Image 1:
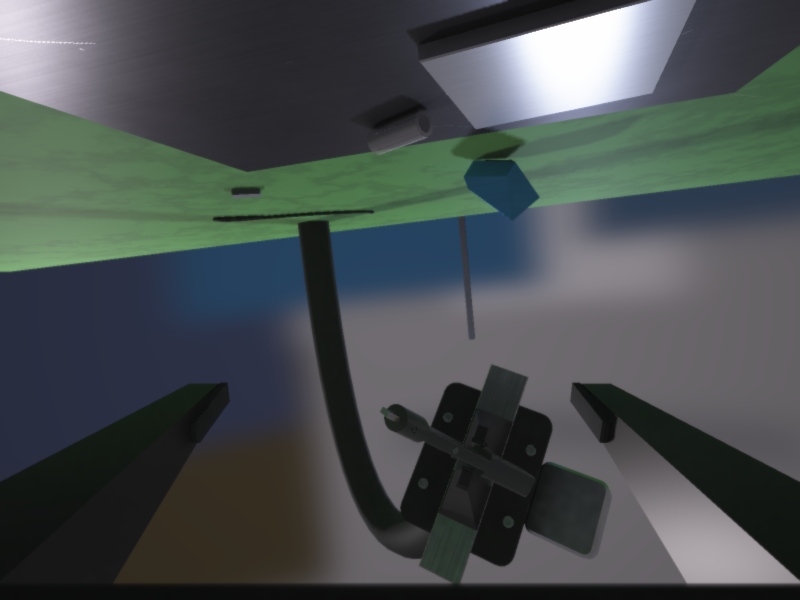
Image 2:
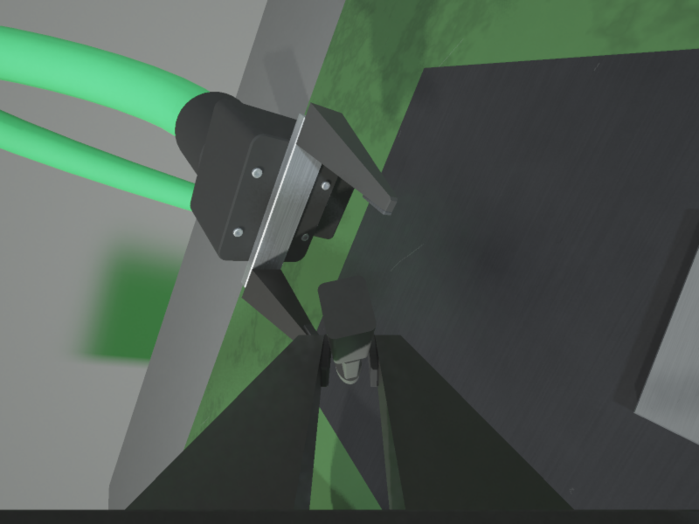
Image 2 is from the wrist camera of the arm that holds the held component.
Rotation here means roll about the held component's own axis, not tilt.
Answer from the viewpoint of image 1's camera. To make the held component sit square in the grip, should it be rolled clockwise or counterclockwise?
Counterclockwise

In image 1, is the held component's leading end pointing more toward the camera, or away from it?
Toward

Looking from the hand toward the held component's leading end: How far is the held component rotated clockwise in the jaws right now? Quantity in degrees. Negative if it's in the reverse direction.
-13

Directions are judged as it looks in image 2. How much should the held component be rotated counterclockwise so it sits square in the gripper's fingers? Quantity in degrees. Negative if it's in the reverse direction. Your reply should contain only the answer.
-13
